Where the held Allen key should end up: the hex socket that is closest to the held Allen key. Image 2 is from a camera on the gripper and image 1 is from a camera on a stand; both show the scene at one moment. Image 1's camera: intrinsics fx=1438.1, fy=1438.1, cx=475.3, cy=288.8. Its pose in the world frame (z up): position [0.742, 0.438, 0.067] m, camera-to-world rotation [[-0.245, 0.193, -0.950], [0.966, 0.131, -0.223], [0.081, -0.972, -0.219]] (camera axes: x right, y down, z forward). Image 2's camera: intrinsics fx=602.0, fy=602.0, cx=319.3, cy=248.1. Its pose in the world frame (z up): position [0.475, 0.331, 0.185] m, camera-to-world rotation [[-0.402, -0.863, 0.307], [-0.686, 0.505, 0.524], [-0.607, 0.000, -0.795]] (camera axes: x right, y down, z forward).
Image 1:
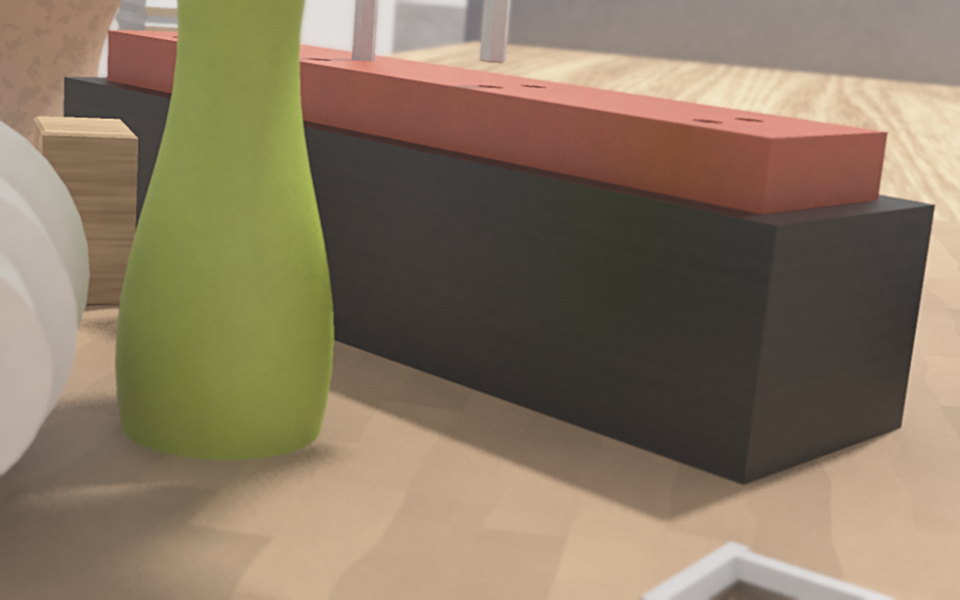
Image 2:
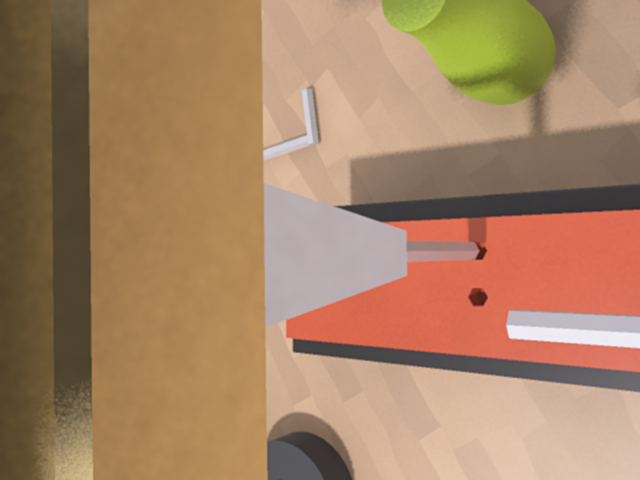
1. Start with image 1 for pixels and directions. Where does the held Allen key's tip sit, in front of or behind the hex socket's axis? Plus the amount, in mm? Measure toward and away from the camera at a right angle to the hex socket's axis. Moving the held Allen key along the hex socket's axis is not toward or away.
0.0 mm
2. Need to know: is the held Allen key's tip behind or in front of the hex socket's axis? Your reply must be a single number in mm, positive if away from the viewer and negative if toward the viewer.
0.0
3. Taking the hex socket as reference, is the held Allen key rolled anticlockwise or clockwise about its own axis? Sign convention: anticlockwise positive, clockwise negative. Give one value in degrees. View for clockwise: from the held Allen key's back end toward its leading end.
0
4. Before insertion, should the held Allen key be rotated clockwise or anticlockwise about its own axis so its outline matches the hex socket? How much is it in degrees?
0°
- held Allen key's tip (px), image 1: [492, 62]
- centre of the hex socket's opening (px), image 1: [490, 86]
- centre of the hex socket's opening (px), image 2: [477, 250]
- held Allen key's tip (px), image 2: [470, 250]
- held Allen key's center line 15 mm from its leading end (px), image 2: [441, 251]
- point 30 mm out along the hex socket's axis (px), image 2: [417, 251]
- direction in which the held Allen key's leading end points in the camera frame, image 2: [0.61, 0.00, 0.79]
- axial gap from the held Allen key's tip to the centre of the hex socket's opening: 4.1 mm
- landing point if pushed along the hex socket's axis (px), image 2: [477, 250]
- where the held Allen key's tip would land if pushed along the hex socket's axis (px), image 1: [490, 86]
